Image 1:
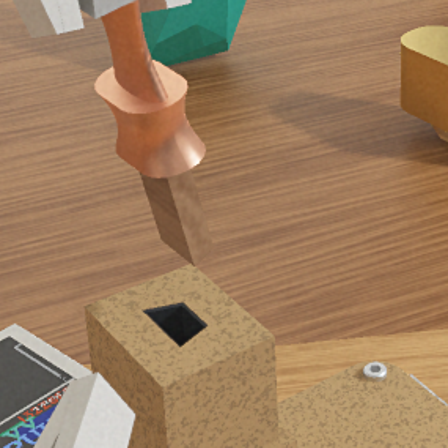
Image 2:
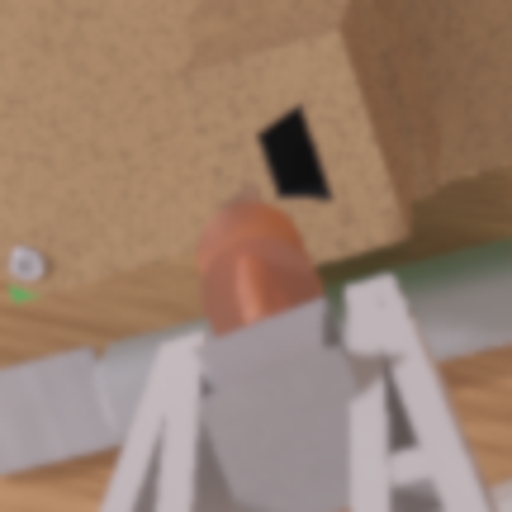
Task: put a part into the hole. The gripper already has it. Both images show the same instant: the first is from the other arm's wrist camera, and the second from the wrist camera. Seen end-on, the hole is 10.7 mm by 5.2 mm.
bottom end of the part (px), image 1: [190, 246]
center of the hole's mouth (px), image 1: [178, 321]
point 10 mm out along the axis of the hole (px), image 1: [173, 266]
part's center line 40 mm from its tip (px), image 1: [121, 24]
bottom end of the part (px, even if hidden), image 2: [250, 226]
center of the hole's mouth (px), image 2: [292, 159]
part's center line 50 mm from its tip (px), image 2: [289, 411]
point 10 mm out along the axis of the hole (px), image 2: [282, 187]
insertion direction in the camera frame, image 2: [0.10, -0.23, 0.97]
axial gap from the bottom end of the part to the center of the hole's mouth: 10.0 mm
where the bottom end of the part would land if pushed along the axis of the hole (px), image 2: [262, 195]
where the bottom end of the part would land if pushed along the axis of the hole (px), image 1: [194, 300]
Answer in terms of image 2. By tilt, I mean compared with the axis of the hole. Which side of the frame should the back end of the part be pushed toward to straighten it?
Left
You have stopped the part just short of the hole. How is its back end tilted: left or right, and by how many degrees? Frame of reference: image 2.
Right, 9°
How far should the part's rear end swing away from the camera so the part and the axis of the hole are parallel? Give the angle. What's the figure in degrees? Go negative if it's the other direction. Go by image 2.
7
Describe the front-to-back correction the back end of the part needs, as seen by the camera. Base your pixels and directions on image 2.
Leaning away from the camera
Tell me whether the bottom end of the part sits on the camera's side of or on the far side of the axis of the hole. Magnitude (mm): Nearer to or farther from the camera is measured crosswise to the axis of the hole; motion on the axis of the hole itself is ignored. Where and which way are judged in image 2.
far side, 5.2 mm
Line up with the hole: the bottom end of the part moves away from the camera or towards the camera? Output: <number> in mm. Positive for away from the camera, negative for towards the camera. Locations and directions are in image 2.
-5.2
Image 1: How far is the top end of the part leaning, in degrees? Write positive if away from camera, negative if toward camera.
-5°
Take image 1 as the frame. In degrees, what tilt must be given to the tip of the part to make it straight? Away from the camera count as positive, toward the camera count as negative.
-5°
